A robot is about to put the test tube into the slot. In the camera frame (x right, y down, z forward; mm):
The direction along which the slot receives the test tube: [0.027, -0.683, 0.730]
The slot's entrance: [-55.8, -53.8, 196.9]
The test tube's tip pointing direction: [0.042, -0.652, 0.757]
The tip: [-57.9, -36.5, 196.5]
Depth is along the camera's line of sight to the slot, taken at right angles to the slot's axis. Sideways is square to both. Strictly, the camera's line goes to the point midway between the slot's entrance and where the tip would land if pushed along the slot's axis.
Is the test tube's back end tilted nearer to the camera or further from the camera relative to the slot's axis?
nearer
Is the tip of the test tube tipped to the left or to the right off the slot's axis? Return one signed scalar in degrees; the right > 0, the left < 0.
2
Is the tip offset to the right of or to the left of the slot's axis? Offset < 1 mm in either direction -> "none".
right
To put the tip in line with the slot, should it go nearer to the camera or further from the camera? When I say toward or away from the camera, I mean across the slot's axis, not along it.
nearer
